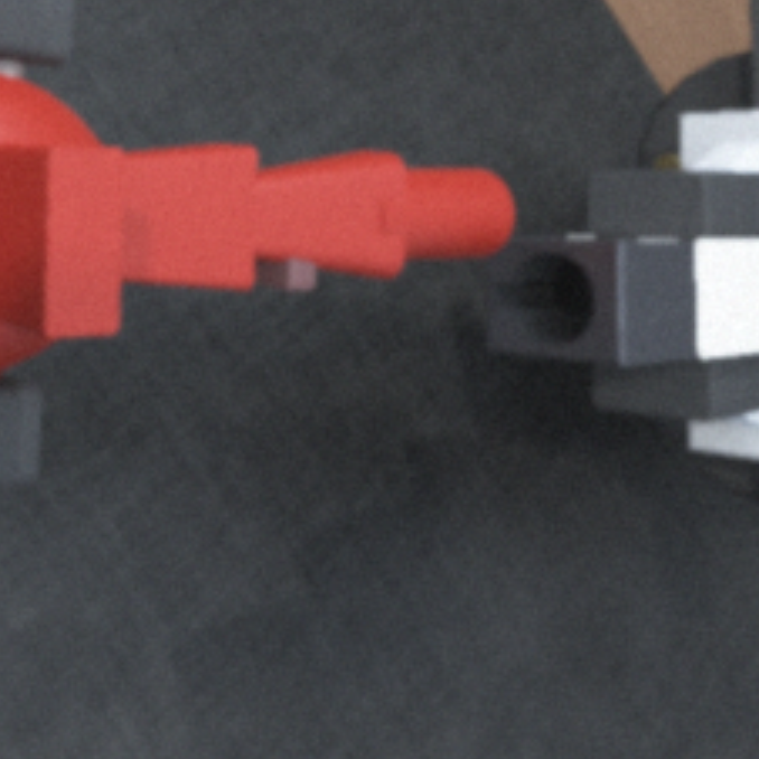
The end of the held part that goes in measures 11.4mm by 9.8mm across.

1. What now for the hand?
Swing the held part's tail end 9° toward the viewer, pivoting on its leading end. Twist it 4° anticlockwise, as seen from its tail end. Move the held part 0.010 m toward the bottom of the picture and 0.004 m toward the viewer. Then push it straight in.
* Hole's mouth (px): (550, 298)
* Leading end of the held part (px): (480, 213)
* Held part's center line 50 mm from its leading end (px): (103, 217)
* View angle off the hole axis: 31°
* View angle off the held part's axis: 42°
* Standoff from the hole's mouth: 0.006 m
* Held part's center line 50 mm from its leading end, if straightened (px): (155, 205)
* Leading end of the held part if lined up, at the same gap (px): (520, 300)
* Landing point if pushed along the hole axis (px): (510, 214)
